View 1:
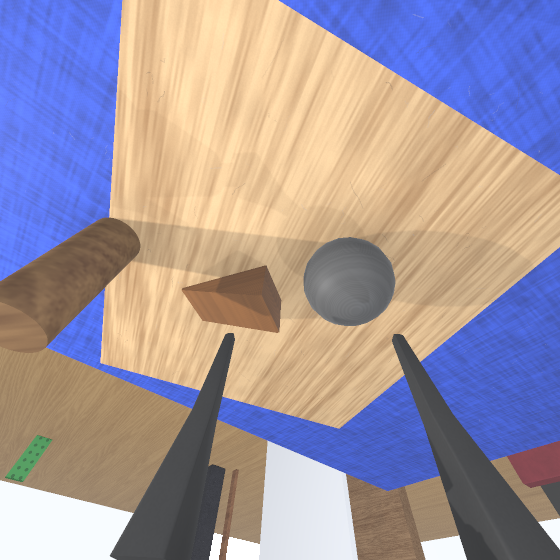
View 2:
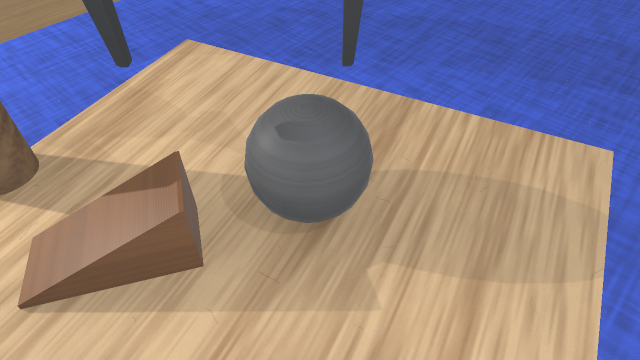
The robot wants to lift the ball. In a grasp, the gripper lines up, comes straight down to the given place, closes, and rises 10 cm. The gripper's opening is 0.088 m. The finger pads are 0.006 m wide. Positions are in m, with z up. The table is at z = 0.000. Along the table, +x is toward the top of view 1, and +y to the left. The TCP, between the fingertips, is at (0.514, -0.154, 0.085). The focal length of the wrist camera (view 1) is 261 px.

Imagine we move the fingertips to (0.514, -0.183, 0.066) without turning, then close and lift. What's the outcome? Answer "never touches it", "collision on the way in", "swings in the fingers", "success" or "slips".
never touches it
